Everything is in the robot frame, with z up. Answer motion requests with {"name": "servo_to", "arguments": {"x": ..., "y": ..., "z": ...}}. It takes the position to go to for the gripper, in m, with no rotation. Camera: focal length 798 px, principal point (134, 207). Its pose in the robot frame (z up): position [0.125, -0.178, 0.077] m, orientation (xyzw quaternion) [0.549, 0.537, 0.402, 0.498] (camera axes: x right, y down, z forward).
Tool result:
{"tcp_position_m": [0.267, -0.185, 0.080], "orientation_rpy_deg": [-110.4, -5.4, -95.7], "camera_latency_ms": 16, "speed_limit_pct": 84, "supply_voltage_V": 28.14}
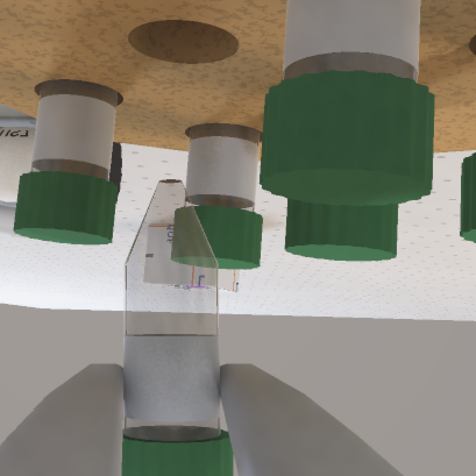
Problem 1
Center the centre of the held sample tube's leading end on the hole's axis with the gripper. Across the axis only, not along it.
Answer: {"name": "servo_to", "arguments": {"x": 0.258, "y": -0.184, "z": 0.080}}
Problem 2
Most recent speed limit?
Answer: 84%
